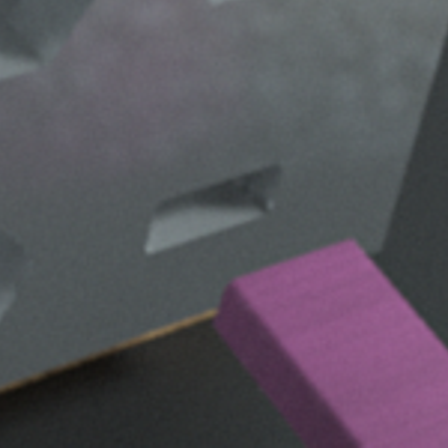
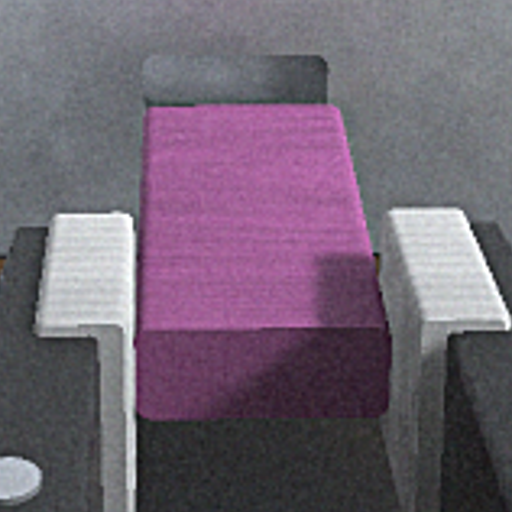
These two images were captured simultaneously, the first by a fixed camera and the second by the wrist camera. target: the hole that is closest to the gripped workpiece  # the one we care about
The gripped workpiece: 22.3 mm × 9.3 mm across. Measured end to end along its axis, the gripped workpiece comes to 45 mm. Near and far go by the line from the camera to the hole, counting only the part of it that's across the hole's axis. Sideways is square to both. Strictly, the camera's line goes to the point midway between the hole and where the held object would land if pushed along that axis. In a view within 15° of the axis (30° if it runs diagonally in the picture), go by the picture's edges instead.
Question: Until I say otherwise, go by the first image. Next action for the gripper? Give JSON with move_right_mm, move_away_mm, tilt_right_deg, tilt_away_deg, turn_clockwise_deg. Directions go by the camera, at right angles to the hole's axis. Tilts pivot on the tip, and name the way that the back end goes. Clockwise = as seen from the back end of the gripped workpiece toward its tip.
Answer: {"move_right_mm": 0.1, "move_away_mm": -0.1, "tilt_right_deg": 3, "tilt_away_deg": -3, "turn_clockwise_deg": 0}
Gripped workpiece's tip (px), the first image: (284, 282)
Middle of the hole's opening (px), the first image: (215, 207)
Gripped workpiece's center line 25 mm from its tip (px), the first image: (396, 422)
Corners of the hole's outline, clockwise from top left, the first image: (156, 202), (285, 161), (271, 212), (144, 255)
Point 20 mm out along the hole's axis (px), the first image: (302, 301)
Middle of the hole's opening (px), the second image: (235, 92)
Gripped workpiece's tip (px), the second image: (241, 143)
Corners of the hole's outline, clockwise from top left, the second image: (142, 55), (328, 54), (326, 129), (142, 130)
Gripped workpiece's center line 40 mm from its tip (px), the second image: (259, 344)
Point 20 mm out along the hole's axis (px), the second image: (243, 155)
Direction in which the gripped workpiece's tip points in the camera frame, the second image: [0.00, -0.37, 0.93]
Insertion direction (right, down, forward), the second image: [-0.01, -0.29, 0.96]
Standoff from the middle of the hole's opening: 16.0 mm
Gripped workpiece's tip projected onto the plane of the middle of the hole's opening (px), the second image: (234, 93)
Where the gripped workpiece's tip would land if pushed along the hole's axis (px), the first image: (215, 208)
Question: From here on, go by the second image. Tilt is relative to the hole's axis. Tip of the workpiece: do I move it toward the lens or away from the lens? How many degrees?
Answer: Away from the lens, 4°
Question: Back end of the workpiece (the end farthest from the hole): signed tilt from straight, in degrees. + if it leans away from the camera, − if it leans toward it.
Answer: 4°
